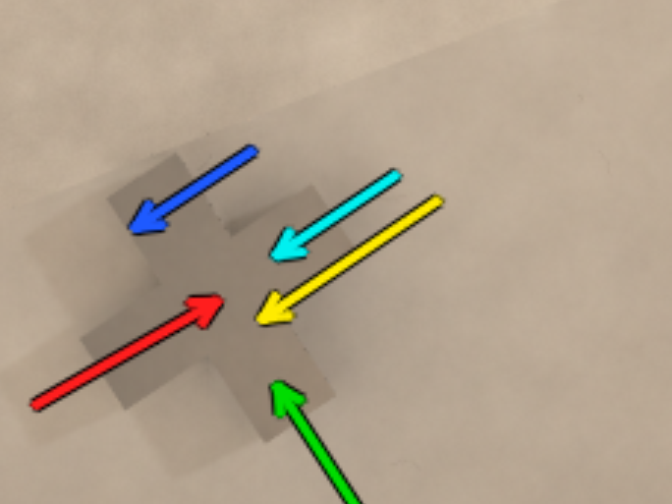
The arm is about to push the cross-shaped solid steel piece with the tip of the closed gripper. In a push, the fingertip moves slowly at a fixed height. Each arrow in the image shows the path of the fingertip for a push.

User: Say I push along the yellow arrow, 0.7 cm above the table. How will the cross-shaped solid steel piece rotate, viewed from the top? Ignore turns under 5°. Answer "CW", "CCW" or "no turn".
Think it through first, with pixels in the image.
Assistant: The push goes from (437, 200) to (262, 318).
In the image, it goes mostly left.
The center of mass is at (220, 295).
The push's line passes below the center of mass.
Pushing left, below the center of mass, turns it clockwise.
Answer: CW
